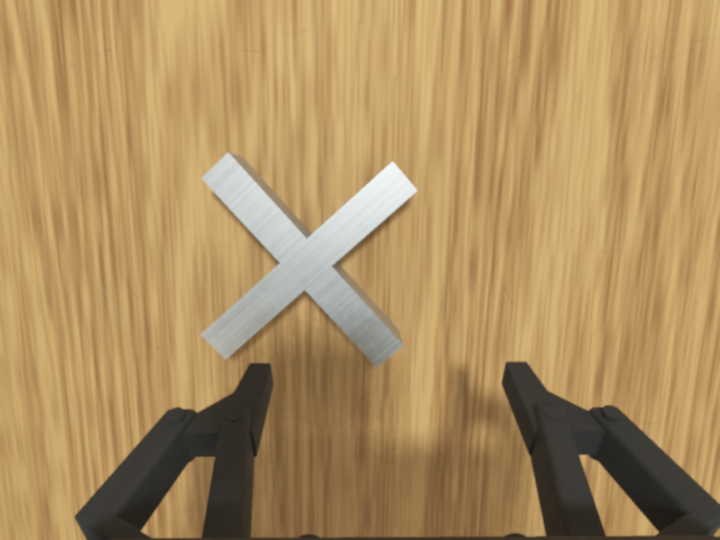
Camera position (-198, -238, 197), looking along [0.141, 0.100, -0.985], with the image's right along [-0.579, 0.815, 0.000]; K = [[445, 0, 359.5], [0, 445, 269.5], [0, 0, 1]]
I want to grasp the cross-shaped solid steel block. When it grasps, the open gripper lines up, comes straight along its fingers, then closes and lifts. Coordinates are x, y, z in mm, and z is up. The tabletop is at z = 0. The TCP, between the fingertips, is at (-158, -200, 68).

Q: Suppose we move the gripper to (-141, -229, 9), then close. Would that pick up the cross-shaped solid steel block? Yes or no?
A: No
